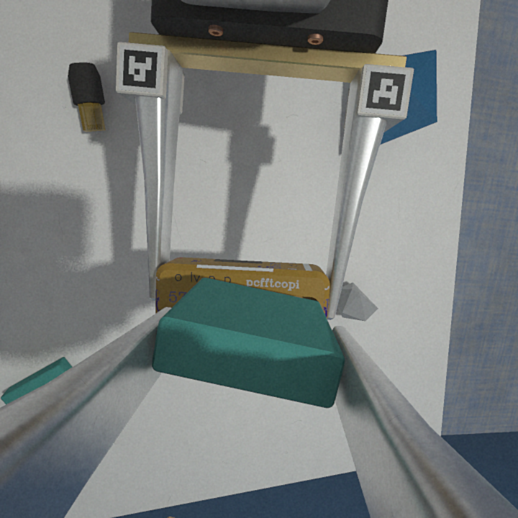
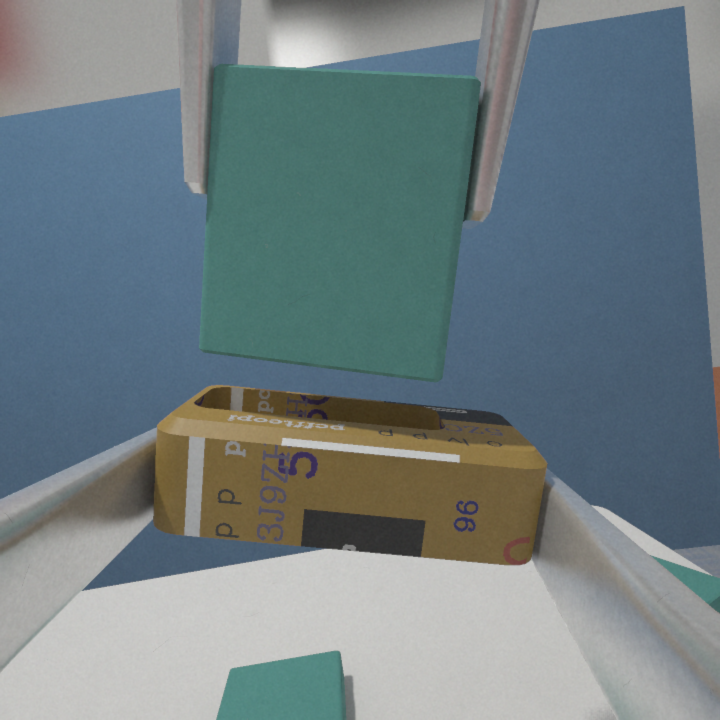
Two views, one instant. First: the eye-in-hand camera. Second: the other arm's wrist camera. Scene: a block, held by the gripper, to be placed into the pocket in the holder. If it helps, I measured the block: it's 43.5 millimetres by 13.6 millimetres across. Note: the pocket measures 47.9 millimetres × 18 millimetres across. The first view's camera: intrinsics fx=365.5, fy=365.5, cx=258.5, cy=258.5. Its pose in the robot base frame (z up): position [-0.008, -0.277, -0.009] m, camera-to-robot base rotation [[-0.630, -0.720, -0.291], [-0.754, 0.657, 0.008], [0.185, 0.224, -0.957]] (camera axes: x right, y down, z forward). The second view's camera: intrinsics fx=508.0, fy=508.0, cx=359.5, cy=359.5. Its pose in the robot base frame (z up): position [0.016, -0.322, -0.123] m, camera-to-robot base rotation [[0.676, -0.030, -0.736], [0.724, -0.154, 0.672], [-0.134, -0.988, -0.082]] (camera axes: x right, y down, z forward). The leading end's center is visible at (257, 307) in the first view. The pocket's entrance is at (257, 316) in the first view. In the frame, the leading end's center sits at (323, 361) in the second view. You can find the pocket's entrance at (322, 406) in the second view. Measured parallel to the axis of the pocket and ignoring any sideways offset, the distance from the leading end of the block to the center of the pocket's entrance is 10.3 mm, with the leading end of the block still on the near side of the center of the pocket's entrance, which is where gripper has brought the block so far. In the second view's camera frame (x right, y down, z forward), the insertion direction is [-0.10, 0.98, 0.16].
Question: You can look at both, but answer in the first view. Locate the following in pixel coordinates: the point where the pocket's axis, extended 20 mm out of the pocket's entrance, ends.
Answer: (254, 334)
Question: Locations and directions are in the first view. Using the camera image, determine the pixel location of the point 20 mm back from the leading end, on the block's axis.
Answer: (254, 324)
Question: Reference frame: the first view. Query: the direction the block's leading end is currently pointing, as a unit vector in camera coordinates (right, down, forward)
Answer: [0.05, -0.14, 0.99]
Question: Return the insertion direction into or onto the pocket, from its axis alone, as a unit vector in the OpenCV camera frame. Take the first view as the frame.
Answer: [0.05, -0.14, 0.99]
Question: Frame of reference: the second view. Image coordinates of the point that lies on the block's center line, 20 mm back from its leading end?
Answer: (333, 251)
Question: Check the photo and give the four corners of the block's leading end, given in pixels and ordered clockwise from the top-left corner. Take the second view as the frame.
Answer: (200, 352), (228, 344), (438, 370), (438, 382)
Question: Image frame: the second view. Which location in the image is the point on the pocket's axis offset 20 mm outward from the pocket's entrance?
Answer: (331, 307)
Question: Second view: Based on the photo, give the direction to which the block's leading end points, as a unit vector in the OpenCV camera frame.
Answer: [-0.10, 0.98, 0.16]
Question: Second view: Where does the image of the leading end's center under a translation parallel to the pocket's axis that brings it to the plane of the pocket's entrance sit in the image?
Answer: (318, 415)
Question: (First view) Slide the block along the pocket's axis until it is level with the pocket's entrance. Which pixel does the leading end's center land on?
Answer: (258, 299)
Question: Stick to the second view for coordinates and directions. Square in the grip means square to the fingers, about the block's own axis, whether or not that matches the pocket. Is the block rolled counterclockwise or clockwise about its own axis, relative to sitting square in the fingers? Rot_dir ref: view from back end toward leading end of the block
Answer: Clockwise
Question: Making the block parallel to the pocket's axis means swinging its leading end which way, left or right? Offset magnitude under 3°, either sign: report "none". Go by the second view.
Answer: none
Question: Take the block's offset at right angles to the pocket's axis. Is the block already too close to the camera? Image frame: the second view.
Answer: Yes
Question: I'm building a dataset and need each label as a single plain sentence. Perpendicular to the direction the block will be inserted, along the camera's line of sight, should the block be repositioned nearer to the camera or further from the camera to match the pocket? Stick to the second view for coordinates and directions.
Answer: It should be repositioned further from the camera.
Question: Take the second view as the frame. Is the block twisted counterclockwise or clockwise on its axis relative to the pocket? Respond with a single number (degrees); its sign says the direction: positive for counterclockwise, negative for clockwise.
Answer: -9
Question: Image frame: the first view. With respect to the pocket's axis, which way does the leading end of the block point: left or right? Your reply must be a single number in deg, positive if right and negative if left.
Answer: 0
